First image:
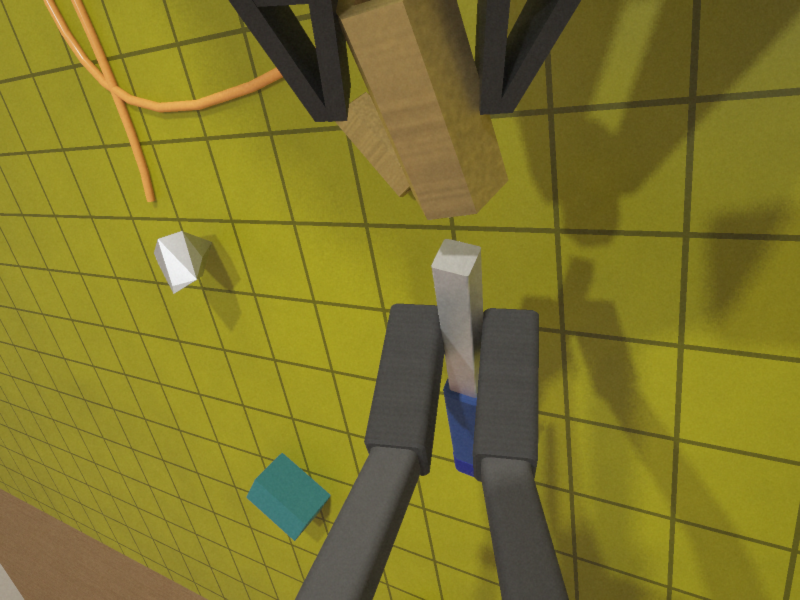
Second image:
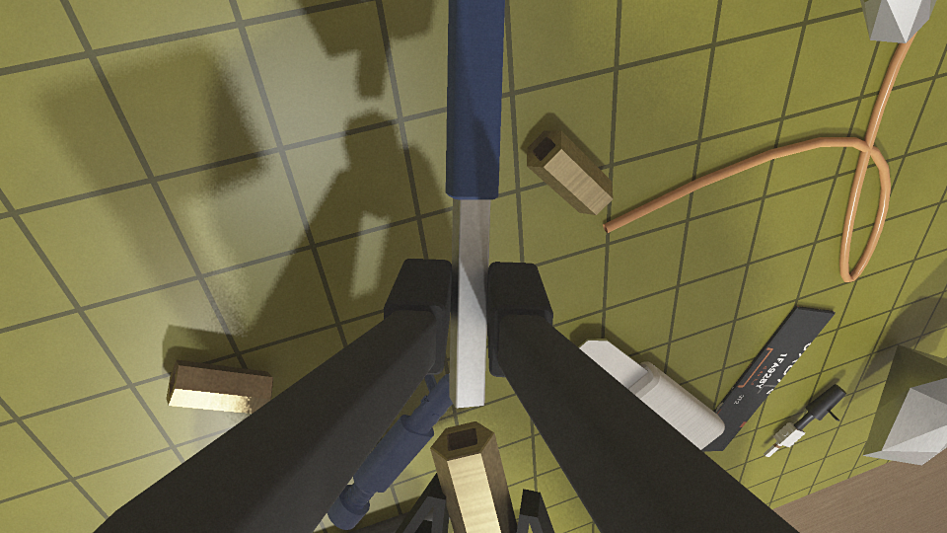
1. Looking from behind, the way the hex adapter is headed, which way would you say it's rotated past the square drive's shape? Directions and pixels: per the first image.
Counterclockwise.

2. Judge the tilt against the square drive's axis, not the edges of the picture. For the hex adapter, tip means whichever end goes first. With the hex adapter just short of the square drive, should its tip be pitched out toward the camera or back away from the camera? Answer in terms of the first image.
Back away from the camera

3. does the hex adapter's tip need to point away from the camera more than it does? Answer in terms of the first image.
yes

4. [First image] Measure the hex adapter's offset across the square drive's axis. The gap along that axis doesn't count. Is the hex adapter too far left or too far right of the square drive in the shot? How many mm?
Right, 1 mm

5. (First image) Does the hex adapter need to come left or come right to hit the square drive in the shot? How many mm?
Left, 1 mm

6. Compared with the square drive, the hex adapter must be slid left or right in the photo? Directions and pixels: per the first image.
Left

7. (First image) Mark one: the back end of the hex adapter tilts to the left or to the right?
left

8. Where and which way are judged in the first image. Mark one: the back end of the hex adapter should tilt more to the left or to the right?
right

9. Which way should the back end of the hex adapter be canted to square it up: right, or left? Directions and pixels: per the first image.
It should be canted right.

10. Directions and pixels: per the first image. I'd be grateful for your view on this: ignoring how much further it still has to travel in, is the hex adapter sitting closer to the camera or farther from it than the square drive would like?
farther

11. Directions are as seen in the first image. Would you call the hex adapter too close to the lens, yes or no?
No
